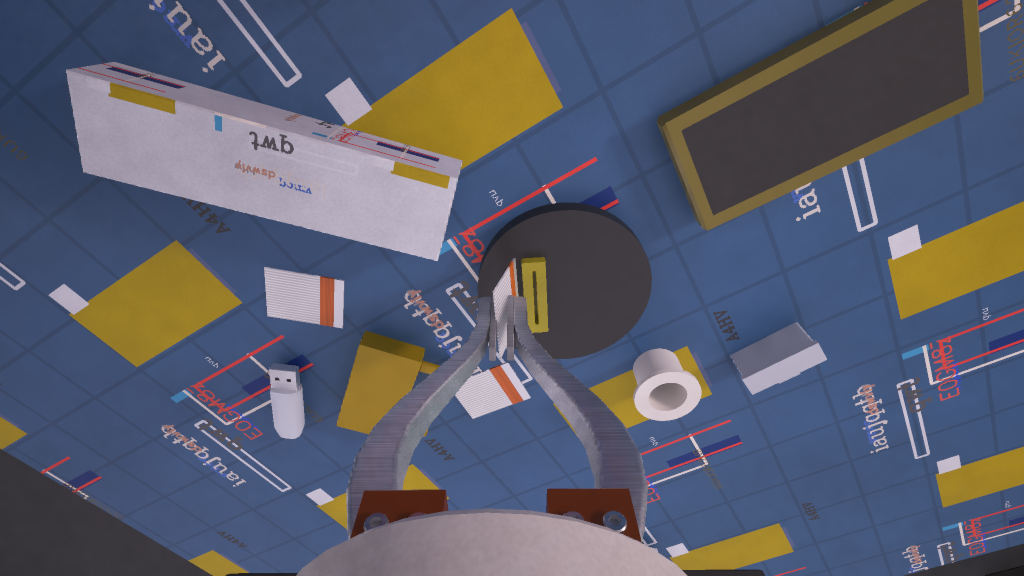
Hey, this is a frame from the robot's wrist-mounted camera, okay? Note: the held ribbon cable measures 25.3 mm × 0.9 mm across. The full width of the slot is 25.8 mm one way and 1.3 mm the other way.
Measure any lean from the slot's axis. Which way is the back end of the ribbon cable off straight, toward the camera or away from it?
Toward the camera, by 8°.

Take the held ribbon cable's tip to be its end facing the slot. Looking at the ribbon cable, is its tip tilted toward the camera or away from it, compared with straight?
away

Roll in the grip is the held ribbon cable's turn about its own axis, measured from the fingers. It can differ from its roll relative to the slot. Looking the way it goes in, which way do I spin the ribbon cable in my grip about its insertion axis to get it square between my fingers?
Clockwise

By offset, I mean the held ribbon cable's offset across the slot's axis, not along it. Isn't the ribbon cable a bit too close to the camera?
Yes

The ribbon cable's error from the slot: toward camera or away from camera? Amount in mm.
Toward camera, 6.9 mm.

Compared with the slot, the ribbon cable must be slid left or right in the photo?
Right

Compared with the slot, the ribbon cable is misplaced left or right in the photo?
Left

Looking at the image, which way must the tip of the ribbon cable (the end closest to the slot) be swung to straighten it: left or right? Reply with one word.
left

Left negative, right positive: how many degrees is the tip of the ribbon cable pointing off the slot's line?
12°
